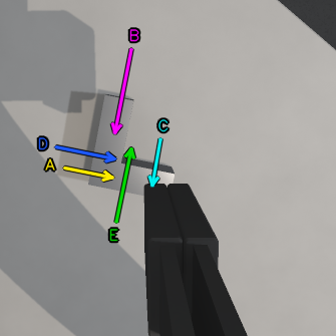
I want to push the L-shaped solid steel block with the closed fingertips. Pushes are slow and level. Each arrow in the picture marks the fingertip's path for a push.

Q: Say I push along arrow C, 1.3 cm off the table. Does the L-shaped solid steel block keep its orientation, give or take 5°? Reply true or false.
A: false
